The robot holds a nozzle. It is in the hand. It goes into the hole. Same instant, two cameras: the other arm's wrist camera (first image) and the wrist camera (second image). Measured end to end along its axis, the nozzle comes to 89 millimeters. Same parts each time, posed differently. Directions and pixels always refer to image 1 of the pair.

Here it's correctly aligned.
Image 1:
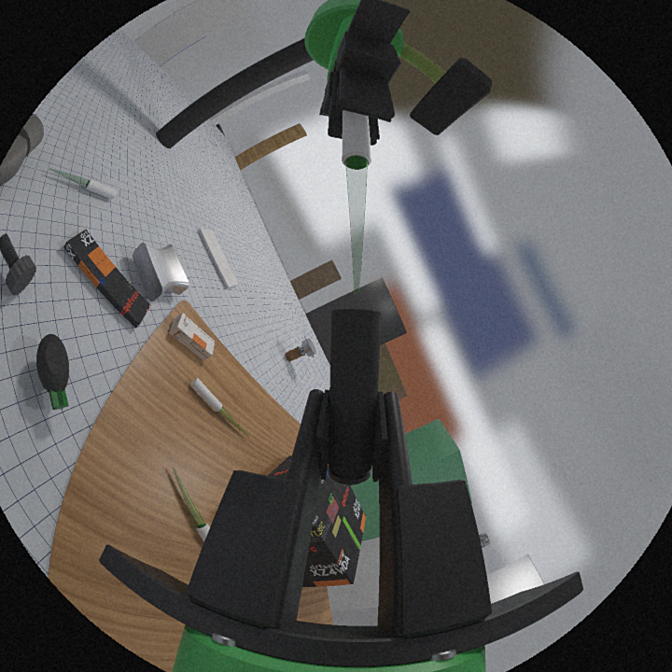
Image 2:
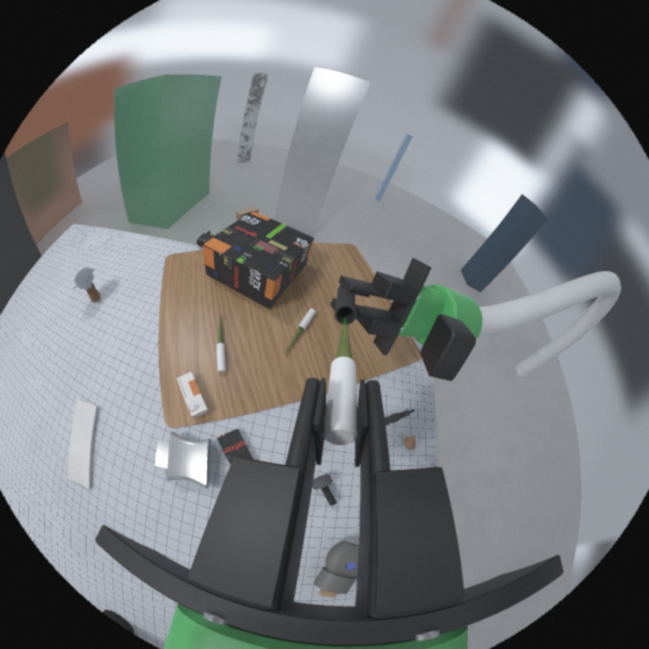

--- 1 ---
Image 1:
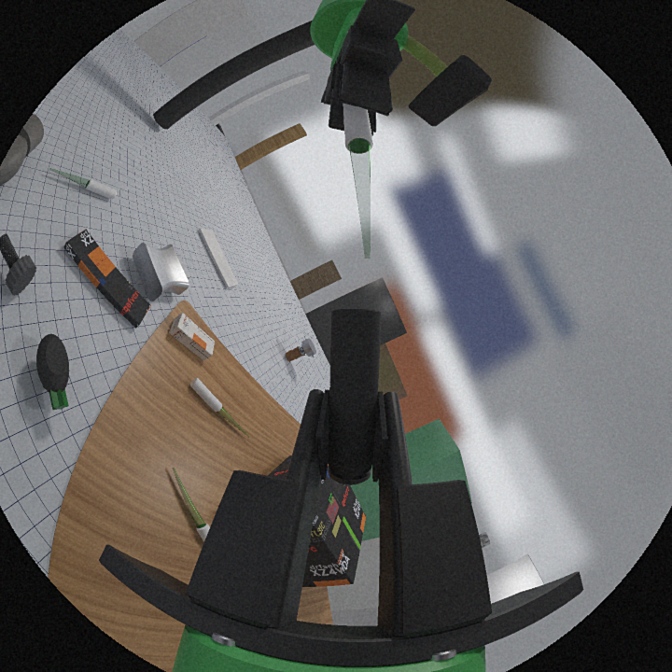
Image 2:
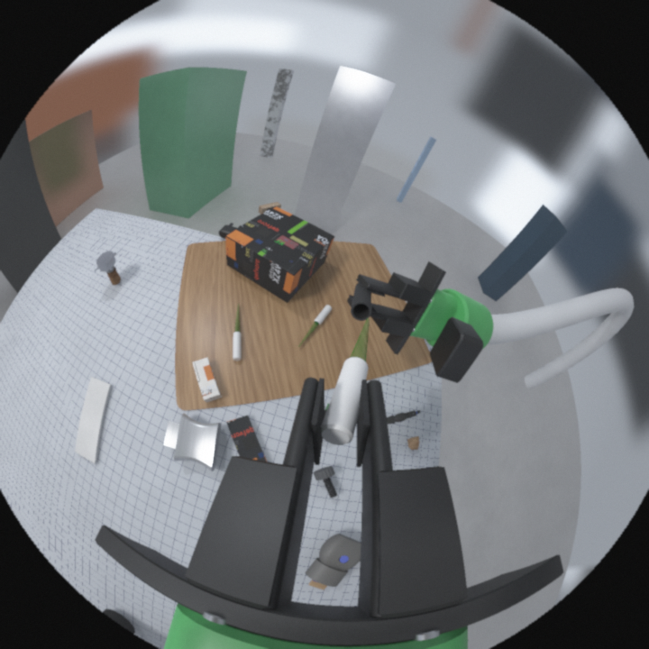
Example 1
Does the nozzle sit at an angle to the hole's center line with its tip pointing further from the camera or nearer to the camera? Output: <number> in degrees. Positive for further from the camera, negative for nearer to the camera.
-5

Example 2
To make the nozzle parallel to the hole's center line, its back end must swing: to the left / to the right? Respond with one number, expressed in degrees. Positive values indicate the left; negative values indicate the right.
-2

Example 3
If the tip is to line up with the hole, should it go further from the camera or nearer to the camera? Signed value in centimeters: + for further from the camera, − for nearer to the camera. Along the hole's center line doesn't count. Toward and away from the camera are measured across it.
0.40
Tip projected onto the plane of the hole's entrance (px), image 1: [366, 310]
